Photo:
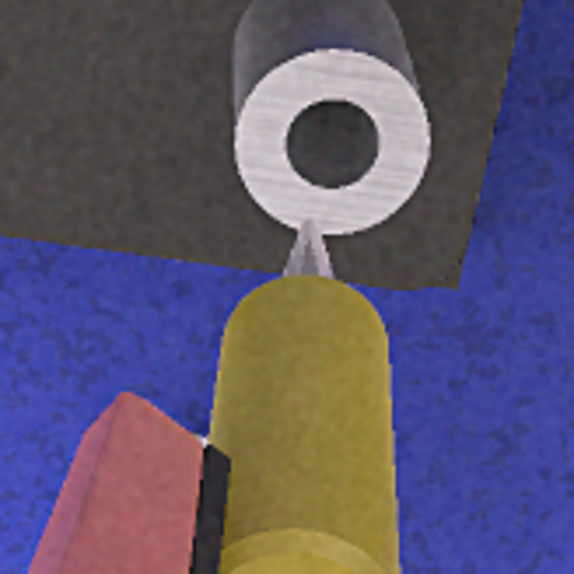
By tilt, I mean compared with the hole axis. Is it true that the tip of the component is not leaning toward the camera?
Yes

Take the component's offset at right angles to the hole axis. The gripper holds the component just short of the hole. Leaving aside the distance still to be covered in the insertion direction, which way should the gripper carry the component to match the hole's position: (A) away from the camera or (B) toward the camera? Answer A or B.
A

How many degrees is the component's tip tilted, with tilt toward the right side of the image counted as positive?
3°

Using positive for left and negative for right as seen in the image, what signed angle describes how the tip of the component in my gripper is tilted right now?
-3°

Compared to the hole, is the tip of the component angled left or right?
Right.

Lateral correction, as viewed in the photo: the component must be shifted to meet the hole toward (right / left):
Right

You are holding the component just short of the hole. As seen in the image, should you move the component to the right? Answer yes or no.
Yes

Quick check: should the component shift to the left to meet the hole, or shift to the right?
It should shift to the right.
